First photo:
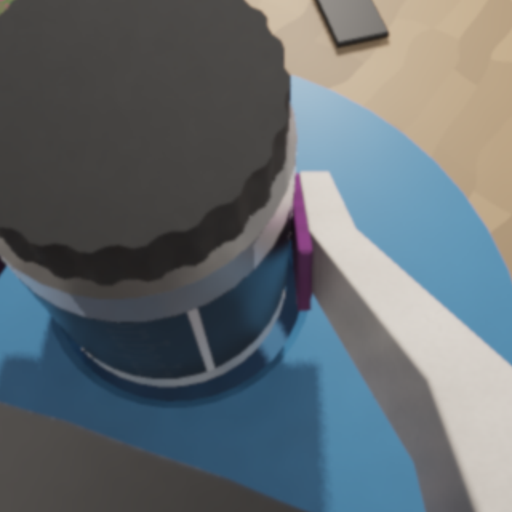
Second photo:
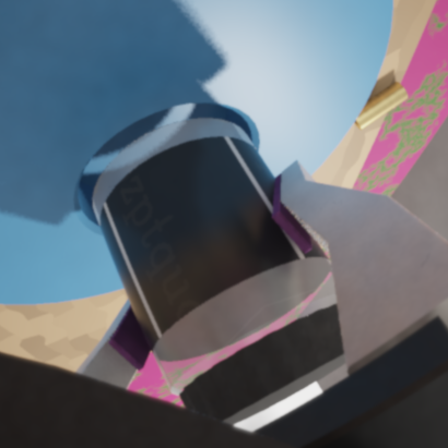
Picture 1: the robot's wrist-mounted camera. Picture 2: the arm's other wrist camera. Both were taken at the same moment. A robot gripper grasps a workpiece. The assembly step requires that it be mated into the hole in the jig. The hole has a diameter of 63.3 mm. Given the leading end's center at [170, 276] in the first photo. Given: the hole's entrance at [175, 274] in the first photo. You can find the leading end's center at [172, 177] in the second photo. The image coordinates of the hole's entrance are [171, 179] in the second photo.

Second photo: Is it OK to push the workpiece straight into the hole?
Yes. It's lined up and straight, so guide it straight in.
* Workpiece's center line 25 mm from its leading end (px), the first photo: [156, 234]
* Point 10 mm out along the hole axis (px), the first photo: [170, 258]
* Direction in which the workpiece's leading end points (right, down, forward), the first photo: [0.03, 0.60, 0.80]
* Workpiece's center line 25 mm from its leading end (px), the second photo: [203, 238]
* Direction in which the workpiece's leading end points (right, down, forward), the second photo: [-0.49, -0.74, 0.46]
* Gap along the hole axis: 0.2 mm
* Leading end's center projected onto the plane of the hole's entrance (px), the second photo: [172, 177]
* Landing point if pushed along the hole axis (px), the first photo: [171, 276]

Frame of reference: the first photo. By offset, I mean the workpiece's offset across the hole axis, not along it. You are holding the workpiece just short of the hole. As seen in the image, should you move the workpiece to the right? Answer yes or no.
Yes
